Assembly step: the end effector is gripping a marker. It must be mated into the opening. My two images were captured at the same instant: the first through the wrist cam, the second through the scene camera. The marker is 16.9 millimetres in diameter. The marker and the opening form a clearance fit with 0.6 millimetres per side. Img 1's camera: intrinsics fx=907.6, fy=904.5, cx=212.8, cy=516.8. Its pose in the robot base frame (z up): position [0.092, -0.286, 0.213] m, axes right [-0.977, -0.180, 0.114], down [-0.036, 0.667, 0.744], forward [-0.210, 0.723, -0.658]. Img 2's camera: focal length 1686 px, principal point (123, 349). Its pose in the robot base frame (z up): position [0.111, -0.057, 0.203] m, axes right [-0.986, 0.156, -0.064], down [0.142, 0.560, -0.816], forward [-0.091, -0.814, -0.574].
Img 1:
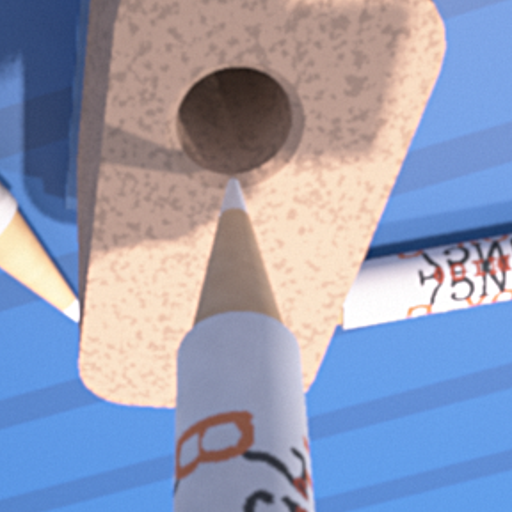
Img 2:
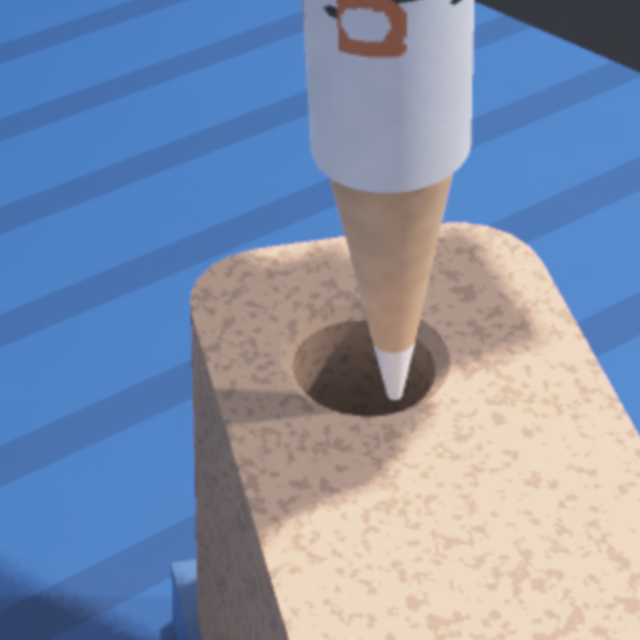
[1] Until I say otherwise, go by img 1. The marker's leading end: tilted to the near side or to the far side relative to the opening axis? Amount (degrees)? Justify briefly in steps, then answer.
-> If it were straight, the marker would be seen about 36° from end-on
It's seen about 35° from end-on
Its tail end leans 36 - 35 = 1° to the near side, so its leading end points to the far side
=> 1° to the far side
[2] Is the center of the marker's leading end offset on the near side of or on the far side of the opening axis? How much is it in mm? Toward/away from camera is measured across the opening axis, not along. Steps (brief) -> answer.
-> Img 1: leading end at (233, 182), opening at (235, 129)
Img 2: leading end at (394, 394), opening at (364, 357)
Let g be the gap along the axis, d the offset away from img 1's camera, and s the offset to the right in img 1
s ≈ -1.8 mm
In img 1 it looks 7.7 mm out along the axis: 0.54 g + 0.84 d + 0.01 s = 7.7
In img 2 it looks -4.3 mm out along the axis: 0.74 g - 0.52 d + 0.43 s = -4.3
Solving: g = 1.2 mm, d = 8.4 mm
=> 8.4 mm to the far side
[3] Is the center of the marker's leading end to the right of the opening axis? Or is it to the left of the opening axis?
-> Left
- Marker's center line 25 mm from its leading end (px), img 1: (236, 289)
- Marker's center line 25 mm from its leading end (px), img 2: (391, 240)
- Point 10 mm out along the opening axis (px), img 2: (368, 297)
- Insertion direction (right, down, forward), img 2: [0.04, 0.74, 0.67]
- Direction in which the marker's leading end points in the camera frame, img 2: [0.12, 0.71, 0.69]
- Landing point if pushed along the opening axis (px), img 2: (394, 401)
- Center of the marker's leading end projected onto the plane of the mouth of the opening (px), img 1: (232, 178)
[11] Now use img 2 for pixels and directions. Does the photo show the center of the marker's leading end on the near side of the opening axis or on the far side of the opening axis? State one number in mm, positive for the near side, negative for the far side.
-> 7.6
